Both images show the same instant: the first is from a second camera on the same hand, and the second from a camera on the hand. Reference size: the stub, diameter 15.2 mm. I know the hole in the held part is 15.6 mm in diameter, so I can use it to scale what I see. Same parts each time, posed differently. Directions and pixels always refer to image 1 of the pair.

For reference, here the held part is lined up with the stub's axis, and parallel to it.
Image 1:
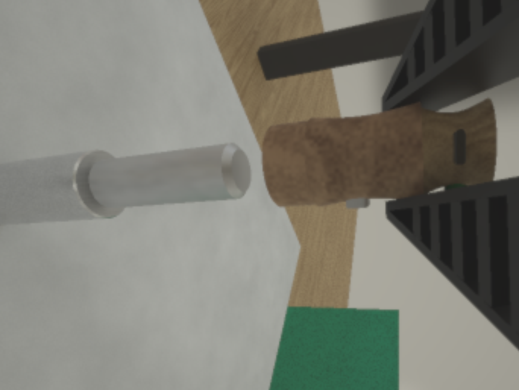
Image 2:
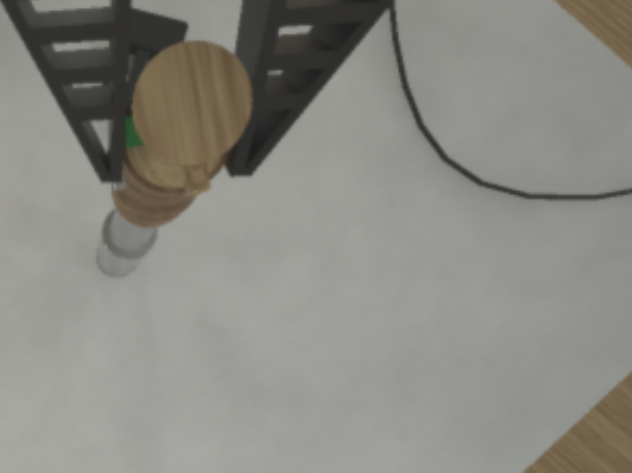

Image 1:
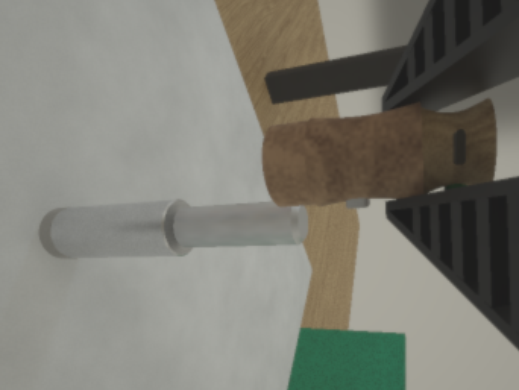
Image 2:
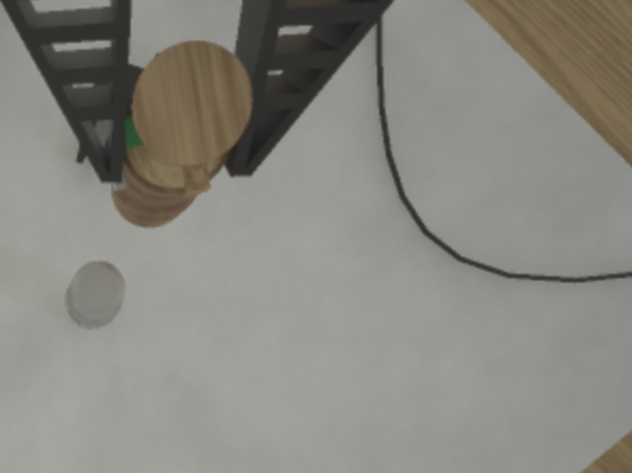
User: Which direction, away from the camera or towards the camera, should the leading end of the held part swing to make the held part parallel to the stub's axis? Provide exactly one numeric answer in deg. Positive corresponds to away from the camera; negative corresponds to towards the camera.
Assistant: 0.0
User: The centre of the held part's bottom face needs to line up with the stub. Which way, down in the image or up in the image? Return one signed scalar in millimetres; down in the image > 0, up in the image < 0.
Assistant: 16.6
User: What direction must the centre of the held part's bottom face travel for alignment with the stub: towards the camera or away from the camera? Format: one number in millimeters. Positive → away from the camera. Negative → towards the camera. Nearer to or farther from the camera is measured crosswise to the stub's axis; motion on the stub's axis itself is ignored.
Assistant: 24.1

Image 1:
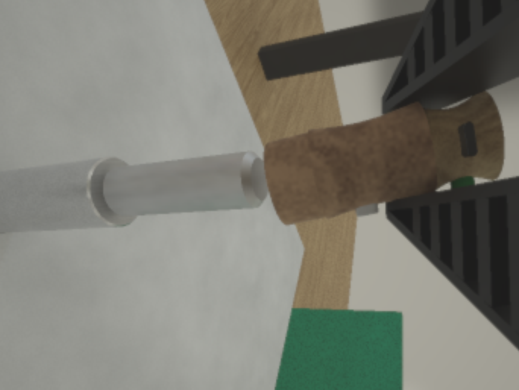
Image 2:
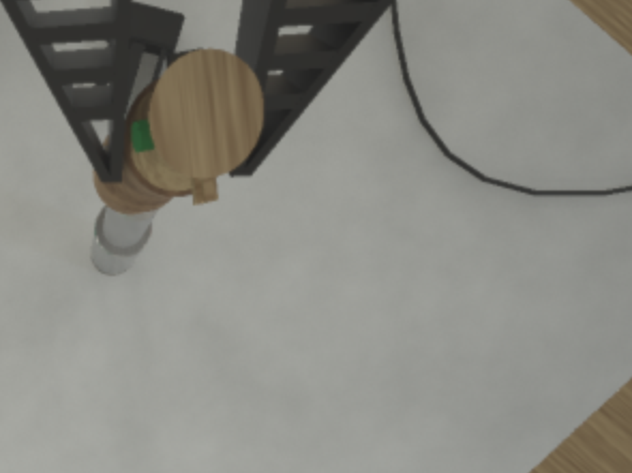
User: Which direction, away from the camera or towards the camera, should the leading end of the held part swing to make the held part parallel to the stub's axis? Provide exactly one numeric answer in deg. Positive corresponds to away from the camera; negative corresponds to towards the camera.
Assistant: 8.0
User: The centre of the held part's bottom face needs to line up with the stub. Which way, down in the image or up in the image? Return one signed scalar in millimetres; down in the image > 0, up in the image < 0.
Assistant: -1.8
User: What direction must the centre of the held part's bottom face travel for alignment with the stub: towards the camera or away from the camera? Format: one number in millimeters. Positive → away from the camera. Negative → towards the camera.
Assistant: 3.5

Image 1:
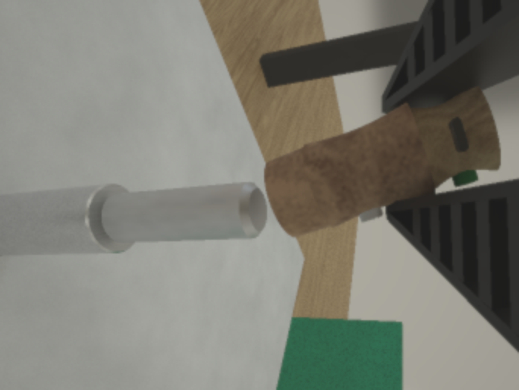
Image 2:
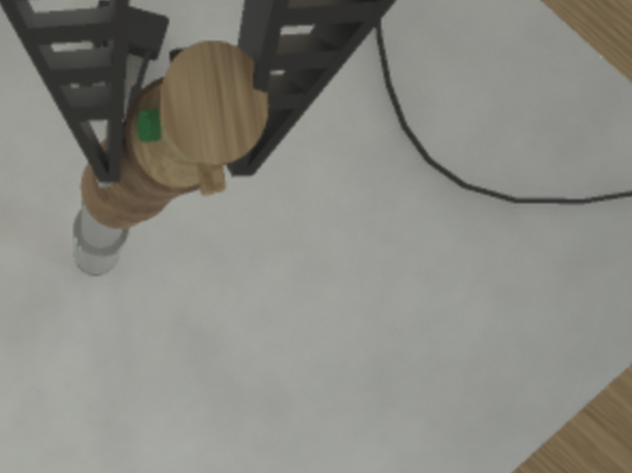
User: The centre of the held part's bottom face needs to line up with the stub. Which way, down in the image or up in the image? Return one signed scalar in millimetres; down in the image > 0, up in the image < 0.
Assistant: 2.3
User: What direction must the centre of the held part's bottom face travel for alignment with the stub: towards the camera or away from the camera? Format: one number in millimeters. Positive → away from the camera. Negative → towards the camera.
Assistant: -1.1
